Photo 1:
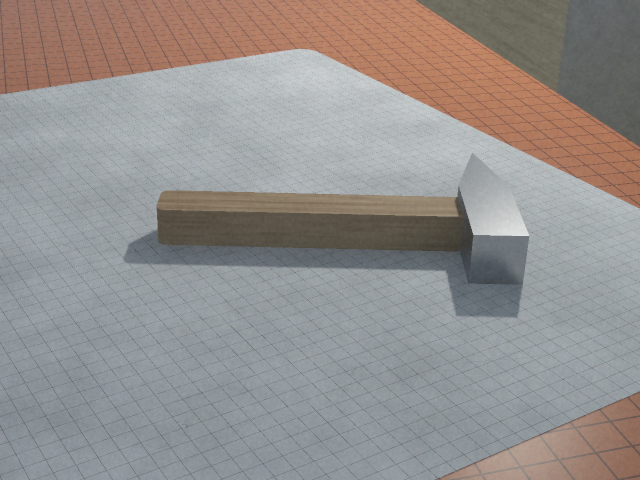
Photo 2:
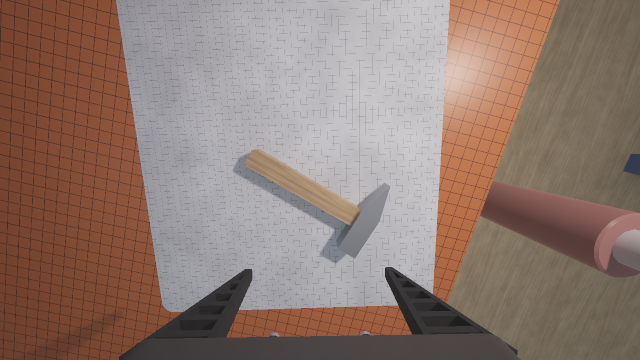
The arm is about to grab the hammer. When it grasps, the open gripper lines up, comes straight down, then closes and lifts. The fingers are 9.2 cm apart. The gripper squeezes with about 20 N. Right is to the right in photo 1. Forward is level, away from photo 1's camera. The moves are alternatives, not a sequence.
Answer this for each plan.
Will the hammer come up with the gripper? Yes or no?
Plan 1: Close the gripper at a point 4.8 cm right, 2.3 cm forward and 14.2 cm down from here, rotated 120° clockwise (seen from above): No
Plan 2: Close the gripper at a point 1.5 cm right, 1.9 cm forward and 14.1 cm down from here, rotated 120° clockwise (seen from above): Yes
